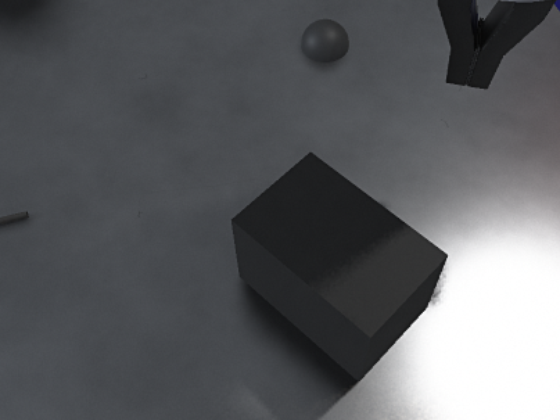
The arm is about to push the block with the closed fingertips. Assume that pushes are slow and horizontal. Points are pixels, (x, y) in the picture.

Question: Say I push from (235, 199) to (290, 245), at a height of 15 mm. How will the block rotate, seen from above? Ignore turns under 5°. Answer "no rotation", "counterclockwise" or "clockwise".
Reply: no rotation
